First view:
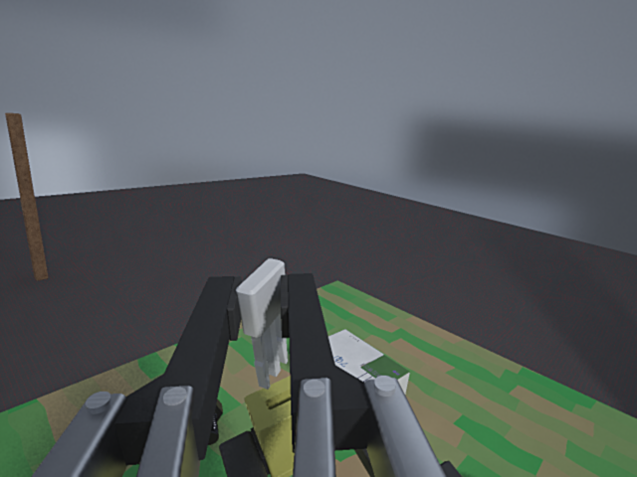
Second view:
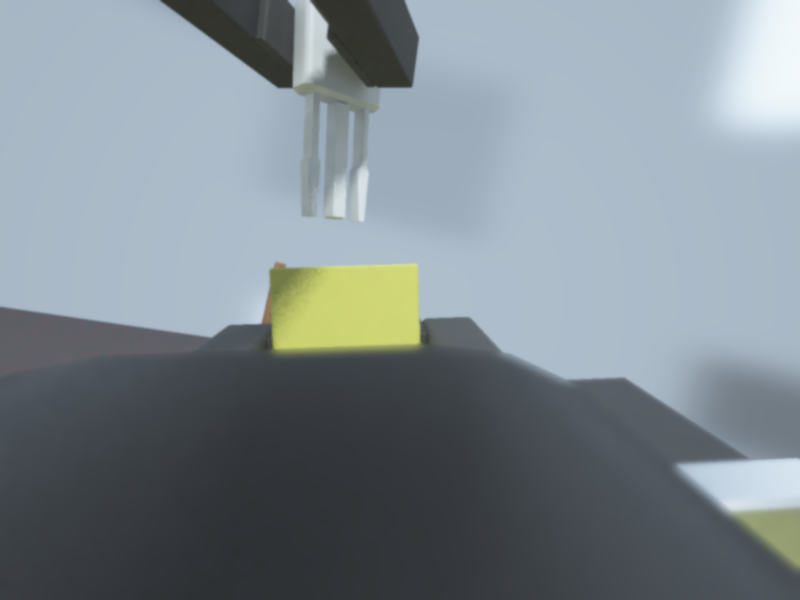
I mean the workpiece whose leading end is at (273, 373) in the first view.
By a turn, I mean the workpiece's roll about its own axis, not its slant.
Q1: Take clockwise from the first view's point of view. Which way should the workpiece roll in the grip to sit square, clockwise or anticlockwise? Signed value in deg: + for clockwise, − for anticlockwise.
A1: -29
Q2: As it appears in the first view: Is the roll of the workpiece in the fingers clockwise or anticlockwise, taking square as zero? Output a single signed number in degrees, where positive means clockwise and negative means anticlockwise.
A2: 29
